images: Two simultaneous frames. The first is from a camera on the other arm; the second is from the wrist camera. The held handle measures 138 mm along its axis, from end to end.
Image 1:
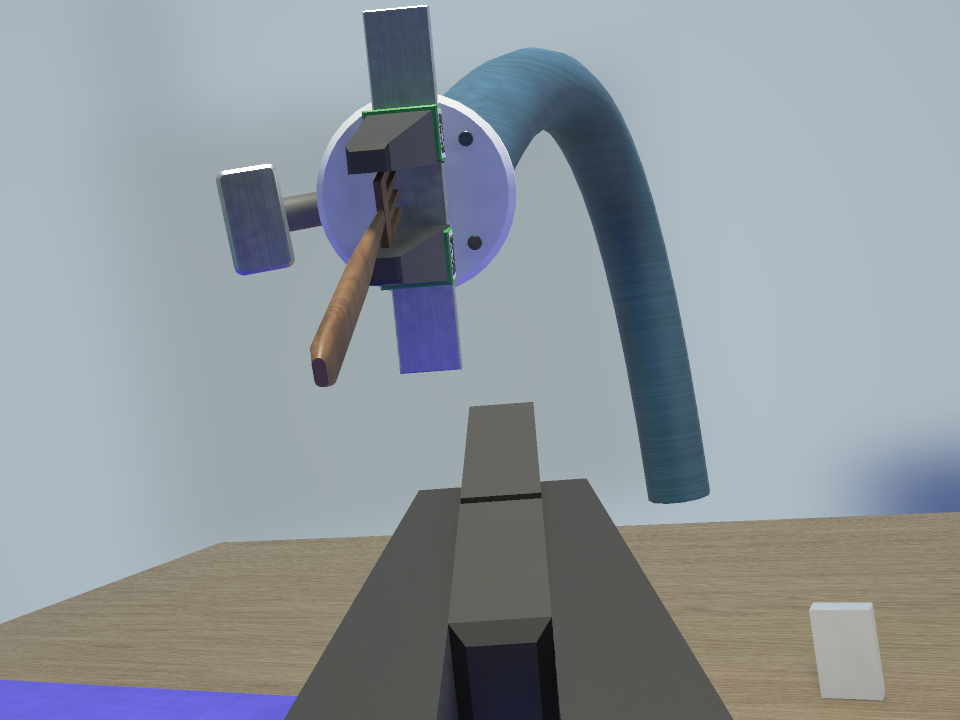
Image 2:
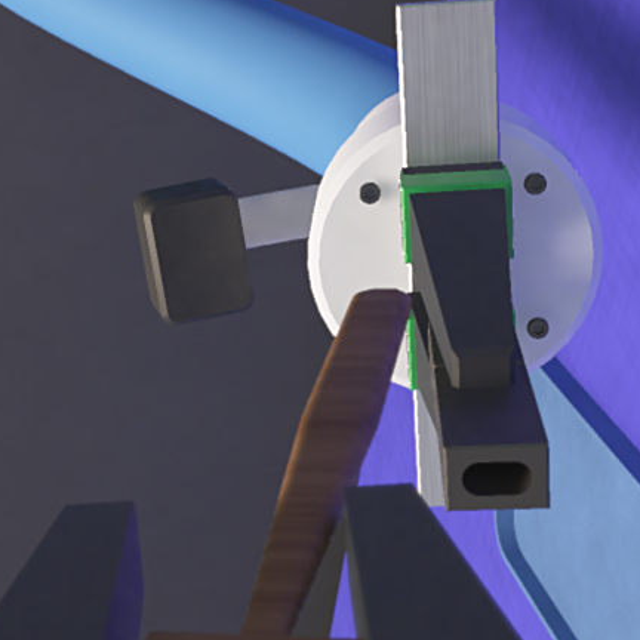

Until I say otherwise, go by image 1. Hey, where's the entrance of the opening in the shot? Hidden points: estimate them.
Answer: (505, 446)

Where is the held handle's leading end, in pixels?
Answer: (319, 372)

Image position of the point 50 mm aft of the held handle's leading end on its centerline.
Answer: (357, 277)

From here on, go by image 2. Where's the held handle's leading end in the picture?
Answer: (384, 295)

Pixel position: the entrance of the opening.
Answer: (496, 478)

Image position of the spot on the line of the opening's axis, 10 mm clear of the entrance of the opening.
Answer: (502, 507)

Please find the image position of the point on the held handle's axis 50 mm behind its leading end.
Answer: (340, 421)

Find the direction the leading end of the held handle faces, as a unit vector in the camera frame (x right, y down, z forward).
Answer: [0.22, -0.29, 0.93]

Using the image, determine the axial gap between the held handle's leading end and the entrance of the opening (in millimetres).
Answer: 0.4 mm

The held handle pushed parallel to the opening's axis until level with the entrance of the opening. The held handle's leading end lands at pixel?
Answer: (384, 295)

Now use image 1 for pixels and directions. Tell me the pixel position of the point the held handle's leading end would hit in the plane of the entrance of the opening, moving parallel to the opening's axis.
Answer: (319, 373)

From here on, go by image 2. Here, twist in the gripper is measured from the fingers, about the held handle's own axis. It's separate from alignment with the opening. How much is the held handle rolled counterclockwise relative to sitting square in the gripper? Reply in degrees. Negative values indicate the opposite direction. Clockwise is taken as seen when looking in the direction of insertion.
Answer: 0.0

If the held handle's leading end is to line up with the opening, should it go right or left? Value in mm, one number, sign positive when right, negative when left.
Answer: 12.9

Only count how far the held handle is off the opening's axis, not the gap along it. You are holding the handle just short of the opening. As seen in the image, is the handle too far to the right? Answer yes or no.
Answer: No

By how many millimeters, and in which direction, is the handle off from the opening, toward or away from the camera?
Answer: 30.4 mm toward the camera

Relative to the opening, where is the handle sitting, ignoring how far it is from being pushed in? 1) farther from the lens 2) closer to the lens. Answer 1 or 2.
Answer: 2

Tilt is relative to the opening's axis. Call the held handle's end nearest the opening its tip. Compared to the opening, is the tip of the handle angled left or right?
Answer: Right.

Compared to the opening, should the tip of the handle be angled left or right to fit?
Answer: Left.

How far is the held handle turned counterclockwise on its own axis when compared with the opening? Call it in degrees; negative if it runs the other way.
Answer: 0.0
